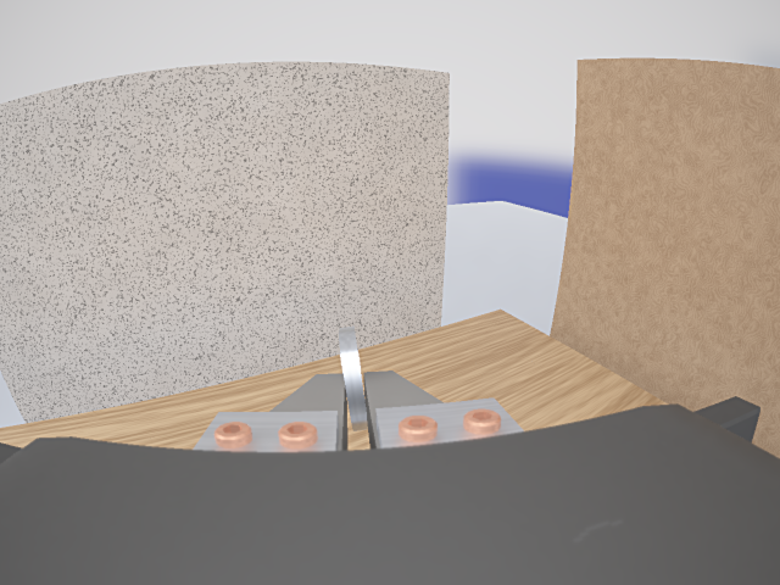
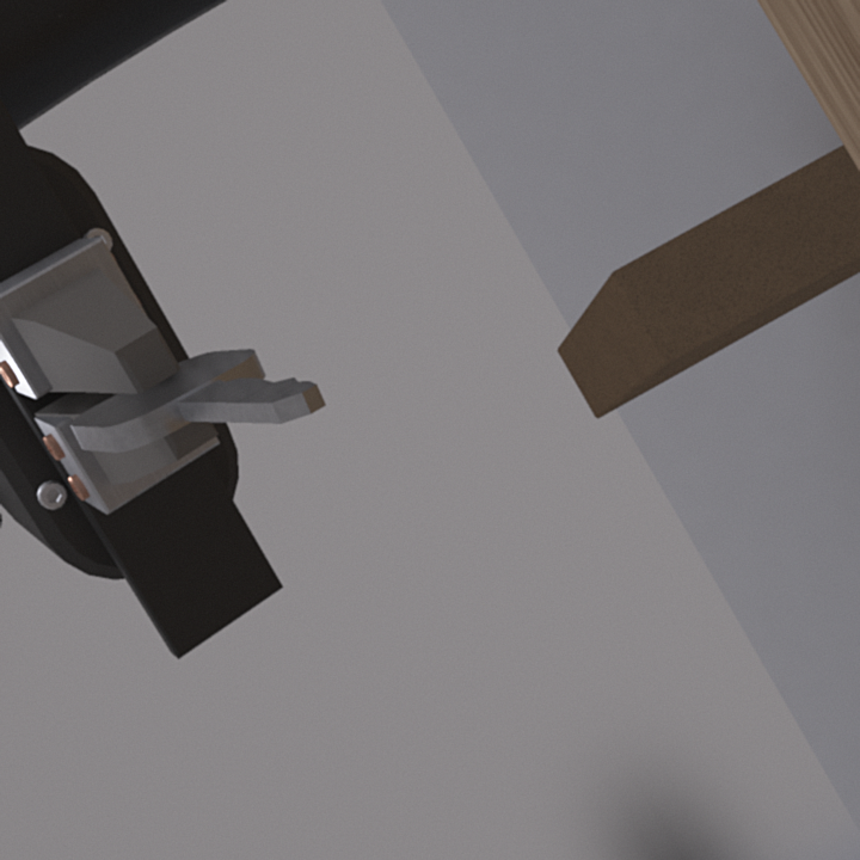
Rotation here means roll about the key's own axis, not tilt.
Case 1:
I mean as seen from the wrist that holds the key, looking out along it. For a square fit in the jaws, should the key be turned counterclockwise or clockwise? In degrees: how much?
Clockwise, 5°
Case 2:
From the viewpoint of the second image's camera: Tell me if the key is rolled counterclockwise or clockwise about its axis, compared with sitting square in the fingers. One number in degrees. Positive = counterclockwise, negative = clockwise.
-5
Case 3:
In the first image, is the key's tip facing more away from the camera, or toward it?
Away
